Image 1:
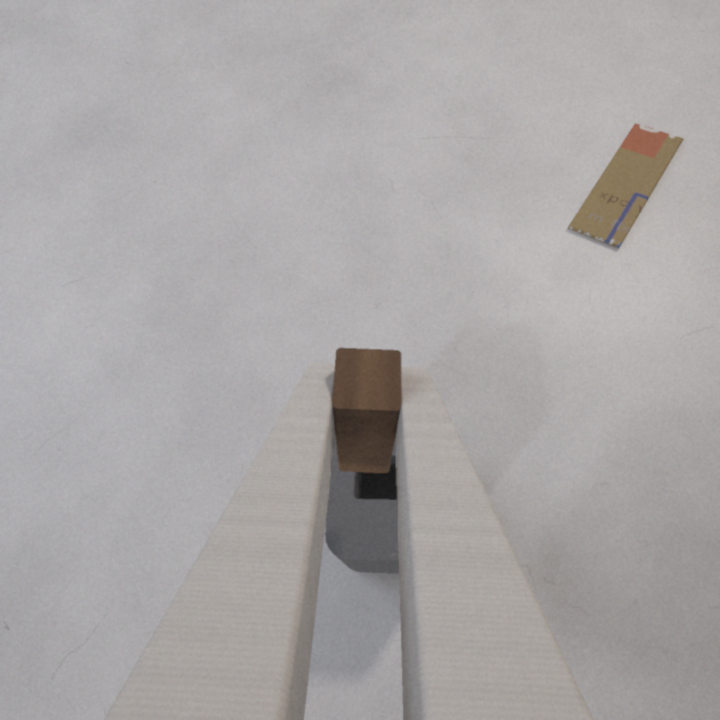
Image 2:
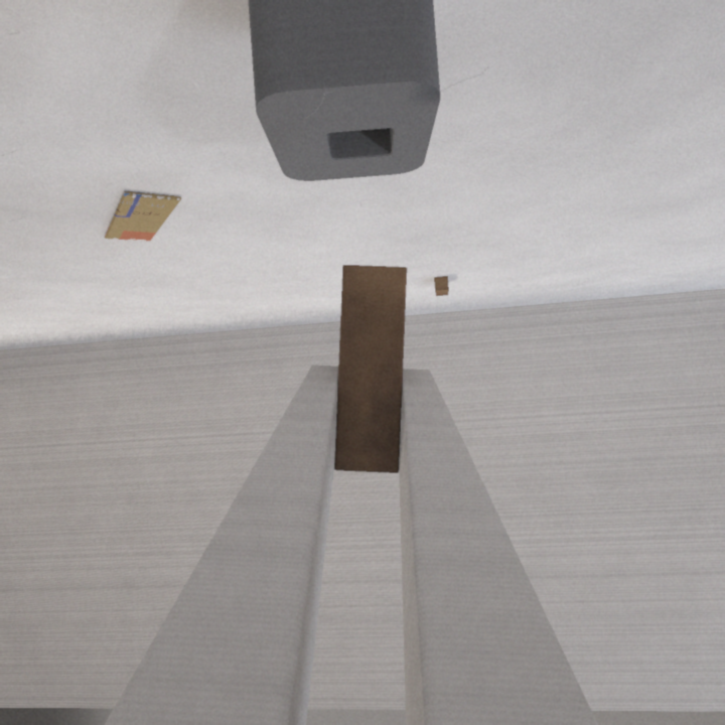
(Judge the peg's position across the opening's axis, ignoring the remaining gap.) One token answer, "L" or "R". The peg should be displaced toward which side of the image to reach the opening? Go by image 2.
L

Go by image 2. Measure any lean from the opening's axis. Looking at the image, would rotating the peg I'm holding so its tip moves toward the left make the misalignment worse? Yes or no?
No
